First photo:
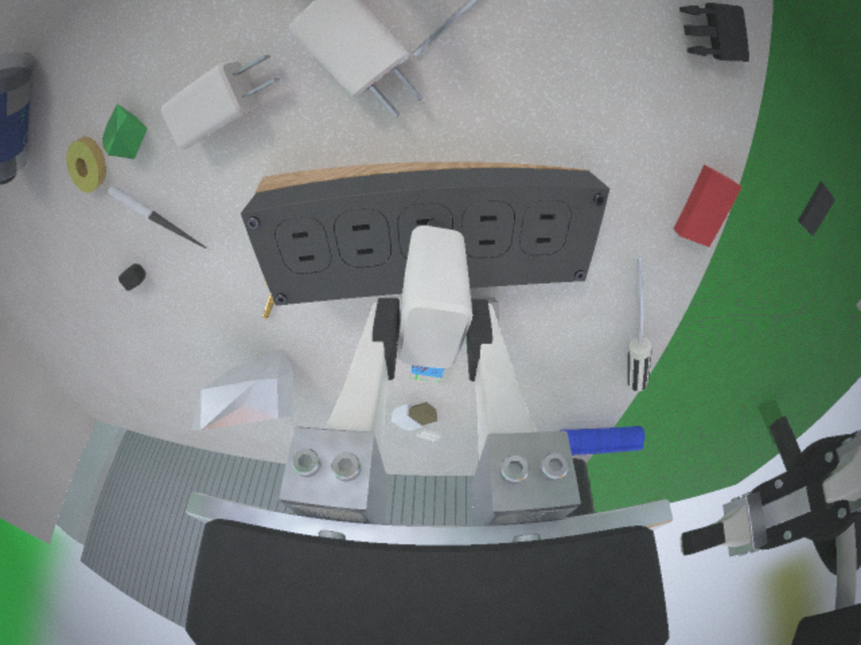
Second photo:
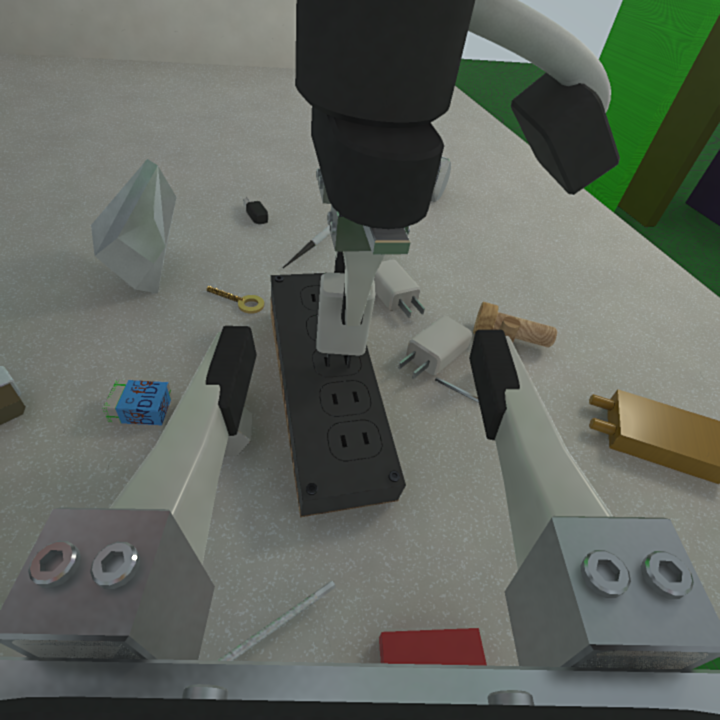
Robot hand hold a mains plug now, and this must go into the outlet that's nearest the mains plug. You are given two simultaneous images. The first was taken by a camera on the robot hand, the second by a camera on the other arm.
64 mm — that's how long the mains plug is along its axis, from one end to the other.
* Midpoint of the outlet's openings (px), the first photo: (425, 234)
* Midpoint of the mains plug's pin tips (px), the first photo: (433, 234)
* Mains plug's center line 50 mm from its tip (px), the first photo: (432, 310)
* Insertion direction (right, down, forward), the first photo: [-0.08, -0.70, 0.71]
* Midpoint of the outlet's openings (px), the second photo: (336, 360)
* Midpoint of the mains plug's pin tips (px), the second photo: (338, 364)
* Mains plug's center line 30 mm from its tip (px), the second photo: (342, 329)
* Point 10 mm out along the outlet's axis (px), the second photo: (338, 350)
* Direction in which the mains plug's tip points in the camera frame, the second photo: [-0.12, 0.68, 0.73]
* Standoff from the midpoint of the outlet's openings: 0.5 mm
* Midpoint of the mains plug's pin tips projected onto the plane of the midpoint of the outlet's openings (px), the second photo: (338, 364)
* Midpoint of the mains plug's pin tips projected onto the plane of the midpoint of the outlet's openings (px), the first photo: (433, 233)
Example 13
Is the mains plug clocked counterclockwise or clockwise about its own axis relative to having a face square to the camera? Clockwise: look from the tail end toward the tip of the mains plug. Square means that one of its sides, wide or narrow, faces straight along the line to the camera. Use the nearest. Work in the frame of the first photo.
Clockwise
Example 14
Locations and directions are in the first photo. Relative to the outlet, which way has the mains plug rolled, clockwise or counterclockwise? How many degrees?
Clockwise, 12°
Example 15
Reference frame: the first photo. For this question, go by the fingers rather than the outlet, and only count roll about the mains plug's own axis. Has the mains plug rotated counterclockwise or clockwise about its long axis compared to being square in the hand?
Clockwise
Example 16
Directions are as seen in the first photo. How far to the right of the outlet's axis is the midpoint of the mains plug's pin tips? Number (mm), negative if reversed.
3.4
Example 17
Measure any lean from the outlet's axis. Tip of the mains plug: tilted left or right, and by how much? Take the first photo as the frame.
Right by 6°
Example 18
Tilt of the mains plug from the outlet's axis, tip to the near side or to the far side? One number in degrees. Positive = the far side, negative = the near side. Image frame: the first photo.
1
